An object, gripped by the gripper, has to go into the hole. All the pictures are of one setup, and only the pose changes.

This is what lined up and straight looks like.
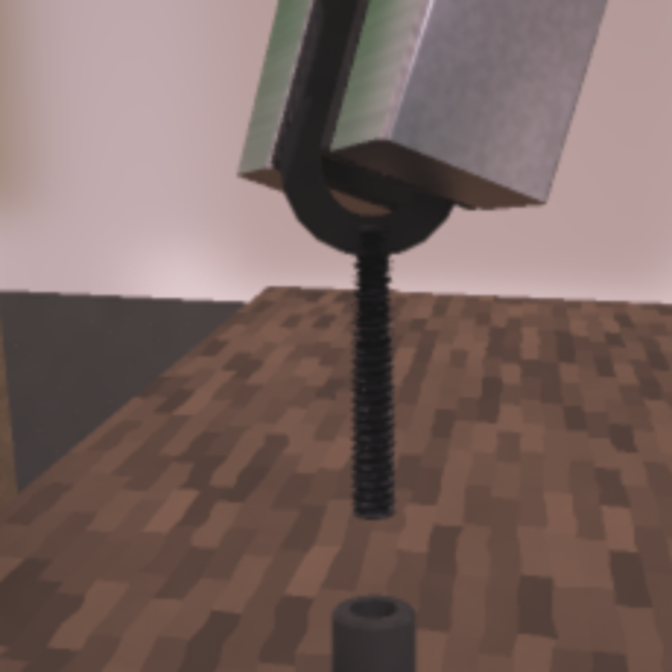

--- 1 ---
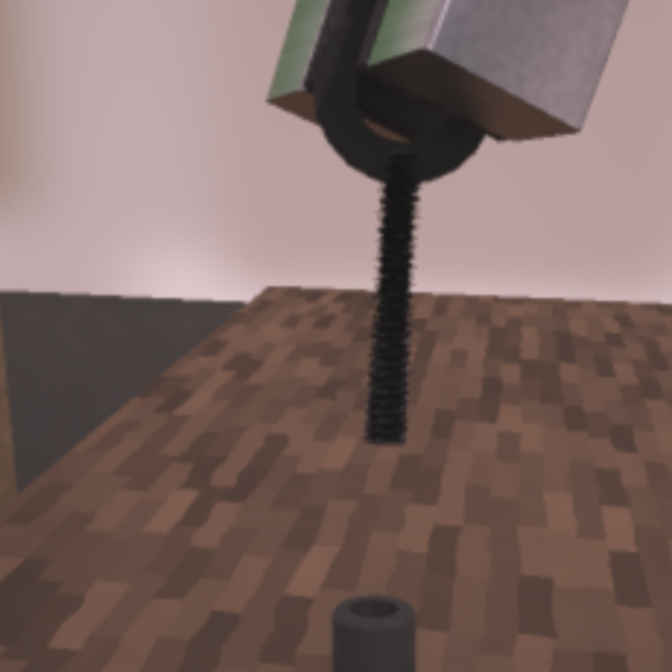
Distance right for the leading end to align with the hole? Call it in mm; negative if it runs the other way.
-1

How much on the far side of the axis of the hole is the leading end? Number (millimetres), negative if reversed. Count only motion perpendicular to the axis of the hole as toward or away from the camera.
0
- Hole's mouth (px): (373, 608)
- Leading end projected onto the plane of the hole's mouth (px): (385, 606)

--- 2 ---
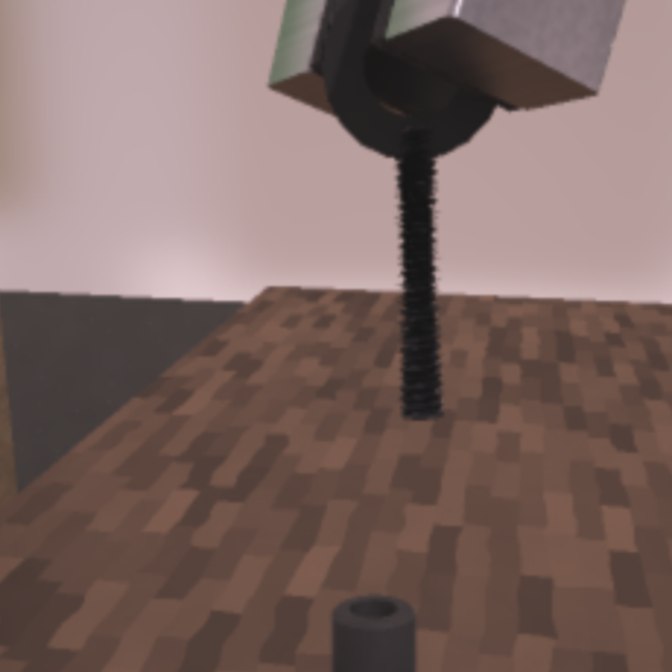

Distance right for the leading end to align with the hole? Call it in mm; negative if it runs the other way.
-4

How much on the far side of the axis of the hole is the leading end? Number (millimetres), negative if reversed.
1
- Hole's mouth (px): (373, 608)
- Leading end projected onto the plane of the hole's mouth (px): (422, 604)

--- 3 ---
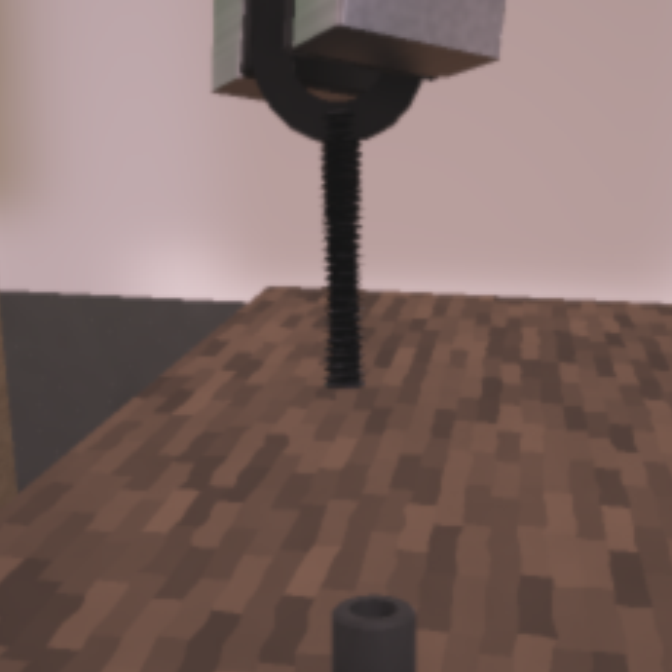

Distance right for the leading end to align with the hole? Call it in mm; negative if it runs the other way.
3

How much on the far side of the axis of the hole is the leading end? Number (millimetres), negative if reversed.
5
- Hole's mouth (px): (373, 608)
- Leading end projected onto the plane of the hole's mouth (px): (345, 589)

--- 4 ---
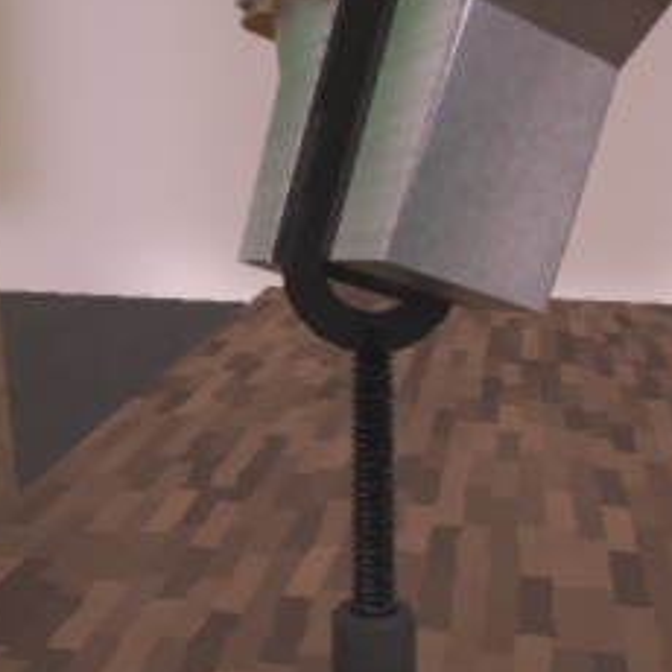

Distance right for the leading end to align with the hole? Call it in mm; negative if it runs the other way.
0

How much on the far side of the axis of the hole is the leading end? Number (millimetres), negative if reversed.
0
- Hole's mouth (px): (373, 608)
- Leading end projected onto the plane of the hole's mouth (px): (373, 608)

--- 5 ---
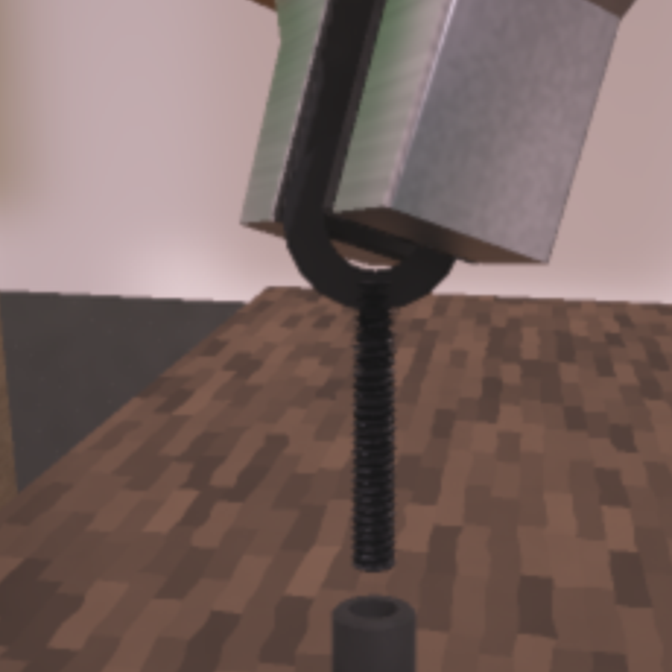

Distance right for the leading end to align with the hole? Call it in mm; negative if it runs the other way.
0

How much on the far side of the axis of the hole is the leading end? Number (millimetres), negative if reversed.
0
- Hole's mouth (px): (373, 608)
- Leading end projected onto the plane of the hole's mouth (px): (373, 608)

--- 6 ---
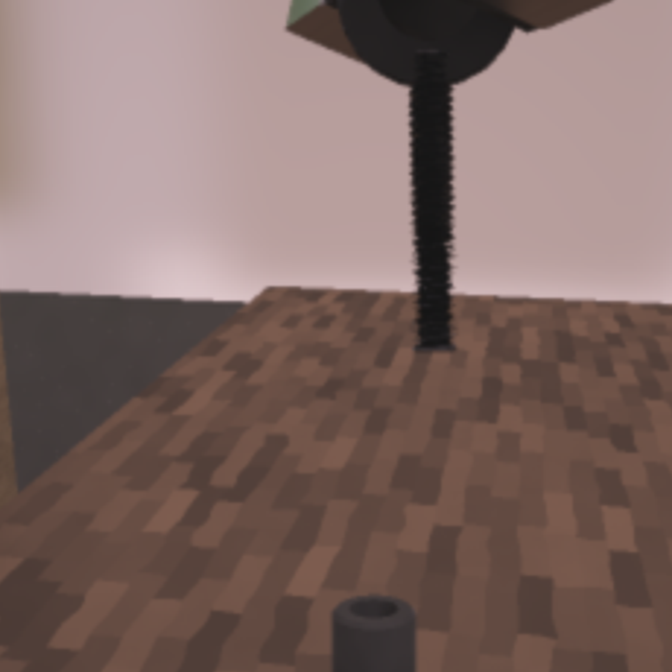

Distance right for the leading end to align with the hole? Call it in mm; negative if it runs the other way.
-5

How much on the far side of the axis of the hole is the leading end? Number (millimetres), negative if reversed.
-2
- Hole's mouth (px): (373, 608)
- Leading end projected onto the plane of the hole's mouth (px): (434, 616)
